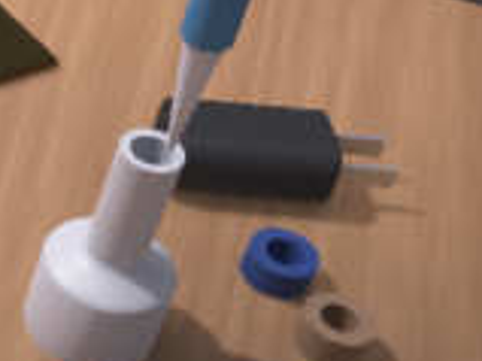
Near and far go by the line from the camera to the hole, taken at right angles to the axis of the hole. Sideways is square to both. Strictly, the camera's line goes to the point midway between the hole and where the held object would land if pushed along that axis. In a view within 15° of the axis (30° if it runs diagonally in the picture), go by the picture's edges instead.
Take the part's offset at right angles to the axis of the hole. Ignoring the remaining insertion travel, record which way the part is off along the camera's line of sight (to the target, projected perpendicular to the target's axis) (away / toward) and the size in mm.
Toward, 6.2 mm

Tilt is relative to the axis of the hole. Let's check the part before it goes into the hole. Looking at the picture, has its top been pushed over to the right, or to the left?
Left

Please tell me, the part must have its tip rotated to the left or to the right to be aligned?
To the left.

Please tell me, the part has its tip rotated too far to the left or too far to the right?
Too far to the right.

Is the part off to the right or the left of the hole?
It's off to the right.
